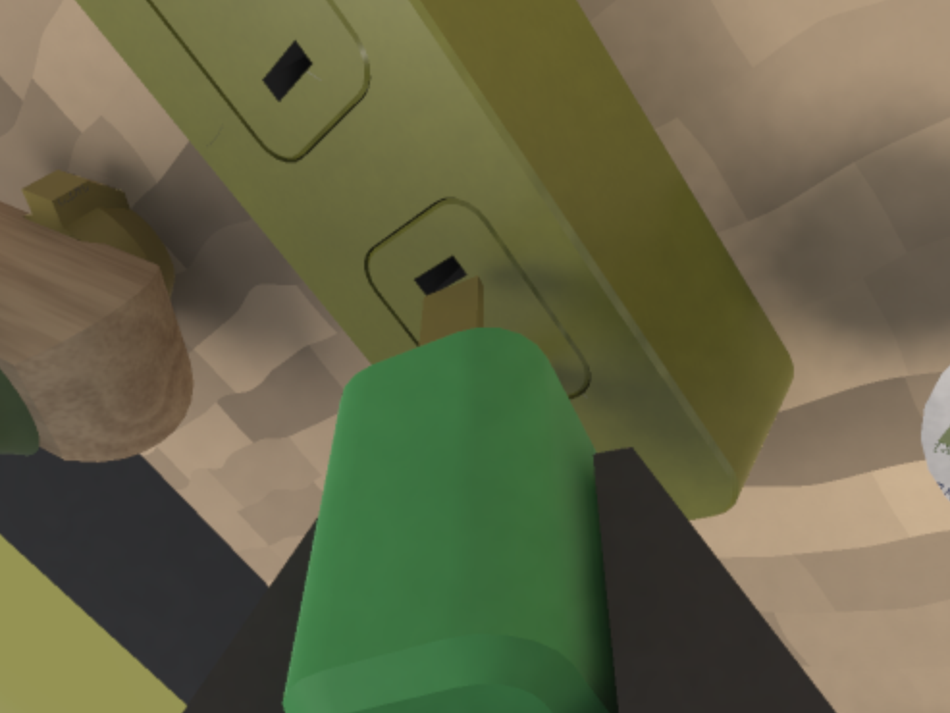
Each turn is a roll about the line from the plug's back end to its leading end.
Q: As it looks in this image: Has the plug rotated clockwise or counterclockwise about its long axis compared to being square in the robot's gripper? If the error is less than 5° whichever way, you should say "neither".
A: counterclockwise
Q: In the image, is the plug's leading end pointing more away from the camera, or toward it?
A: away
